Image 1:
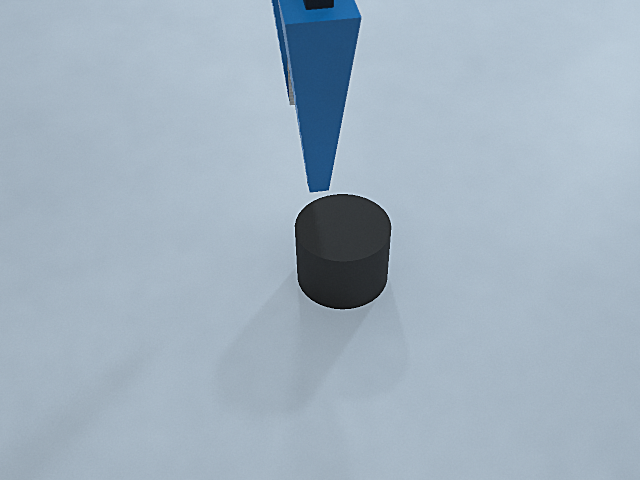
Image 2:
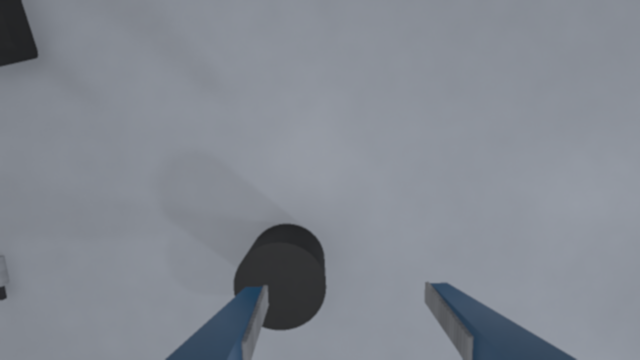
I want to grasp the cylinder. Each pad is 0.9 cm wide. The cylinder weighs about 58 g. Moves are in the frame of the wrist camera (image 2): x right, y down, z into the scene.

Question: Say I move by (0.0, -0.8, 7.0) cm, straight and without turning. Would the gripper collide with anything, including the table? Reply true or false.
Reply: true

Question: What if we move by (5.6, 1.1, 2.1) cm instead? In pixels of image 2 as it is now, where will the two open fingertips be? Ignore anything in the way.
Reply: (394, 300) and (527, 297)
